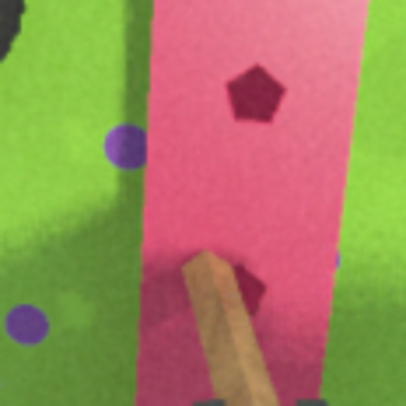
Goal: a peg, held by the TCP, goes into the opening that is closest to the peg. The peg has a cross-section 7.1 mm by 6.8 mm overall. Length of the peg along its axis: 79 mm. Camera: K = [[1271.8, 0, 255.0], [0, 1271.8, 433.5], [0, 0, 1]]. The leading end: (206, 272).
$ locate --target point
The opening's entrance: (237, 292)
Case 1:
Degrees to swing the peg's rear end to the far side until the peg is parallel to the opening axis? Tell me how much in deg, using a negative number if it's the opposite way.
0
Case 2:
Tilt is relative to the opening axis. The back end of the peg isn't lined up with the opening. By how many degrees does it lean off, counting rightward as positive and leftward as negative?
+8°
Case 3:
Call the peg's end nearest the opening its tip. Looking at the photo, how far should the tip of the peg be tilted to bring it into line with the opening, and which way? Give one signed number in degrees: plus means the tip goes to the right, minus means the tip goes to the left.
8°
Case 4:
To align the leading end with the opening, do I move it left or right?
right
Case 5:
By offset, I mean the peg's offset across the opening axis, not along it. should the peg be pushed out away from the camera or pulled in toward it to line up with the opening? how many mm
pushed out away from the camera, 3.2 mm
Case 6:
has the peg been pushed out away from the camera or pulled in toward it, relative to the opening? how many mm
pulled in toward the camera, 3.2 mm
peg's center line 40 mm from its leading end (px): (241, 392)
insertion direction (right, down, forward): [0.00, -0.47, 0.88]
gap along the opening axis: 0.6 mm
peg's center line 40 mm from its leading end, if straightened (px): (195, 390)
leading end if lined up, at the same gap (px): (237, 294)
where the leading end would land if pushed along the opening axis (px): (206, 271)
